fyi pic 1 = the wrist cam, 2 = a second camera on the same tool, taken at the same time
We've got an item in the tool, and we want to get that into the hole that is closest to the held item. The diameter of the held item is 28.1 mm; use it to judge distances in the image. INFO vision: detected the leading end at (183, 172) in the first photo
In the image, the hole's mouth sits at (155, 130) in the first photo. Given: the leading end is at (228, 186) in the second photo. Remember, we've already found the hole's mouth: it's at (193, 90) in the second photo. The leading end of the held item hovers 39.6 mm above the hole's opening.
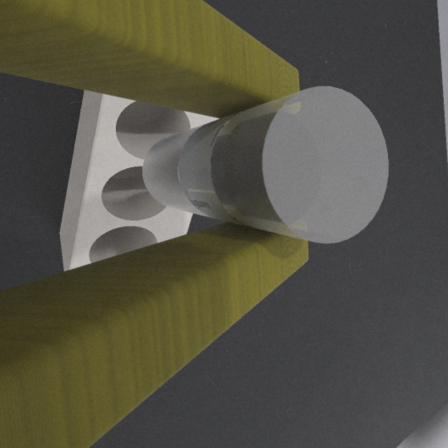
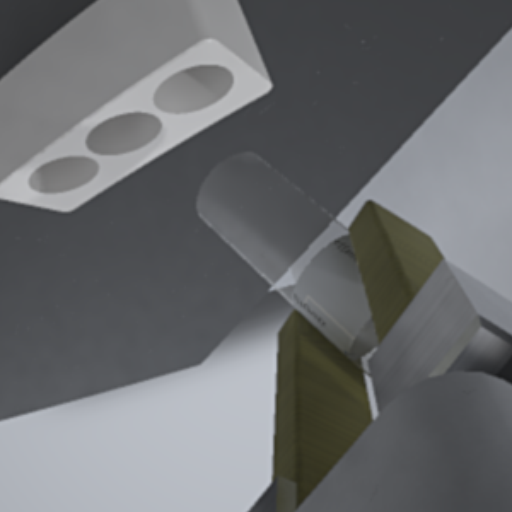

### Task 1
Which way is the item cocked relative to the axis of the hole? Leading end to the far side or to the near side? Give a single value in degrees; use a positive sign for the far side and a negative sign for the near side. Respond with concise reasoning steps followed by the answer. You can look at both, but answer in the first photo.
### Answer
Leading end at (183, 172)
50 mm back along its center line: (236, 170)
If it were straight, that would be at (232, 254)
The difference has a component of 57.4 px to the near side
At about 2.69 px/mm, that's 57.4 / 2.69 = 21.3 mm
Its rear end leans asin(21.3 / 50) = 25° that way, so its leading end points to the far side
Answer: 25
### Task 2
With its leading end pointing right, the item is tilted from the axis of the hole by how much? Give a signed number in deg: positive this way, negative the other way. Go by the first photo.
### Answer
-14
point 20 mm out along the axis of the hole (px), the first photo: (166, 150)
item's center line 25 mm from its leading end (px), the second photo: (277, 229)
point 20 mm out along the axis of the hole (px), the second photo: (209, 136)
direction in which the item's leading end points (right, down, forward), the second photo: [-0.66, -0.62, 0.42]
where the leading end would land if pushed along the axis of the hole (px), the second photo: (196, 91)
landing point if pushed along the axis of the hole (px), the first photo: (158, 130)
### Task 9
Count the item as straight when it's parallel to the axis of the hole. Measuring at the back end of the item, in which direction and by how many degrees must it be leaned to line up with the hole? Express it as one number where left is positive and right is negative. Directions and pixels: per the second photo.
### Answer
+24°
